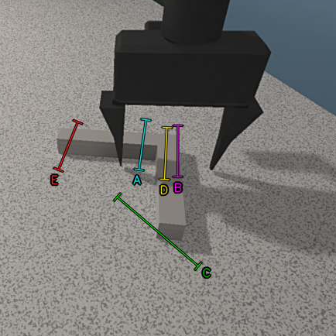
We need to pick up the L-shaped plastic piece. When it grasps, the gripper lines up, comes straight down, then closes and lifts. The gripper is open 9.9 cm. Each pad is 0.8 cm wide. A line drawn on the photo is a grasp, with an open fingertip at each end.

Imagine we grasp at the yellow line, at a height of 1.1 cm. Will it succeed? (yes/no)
no
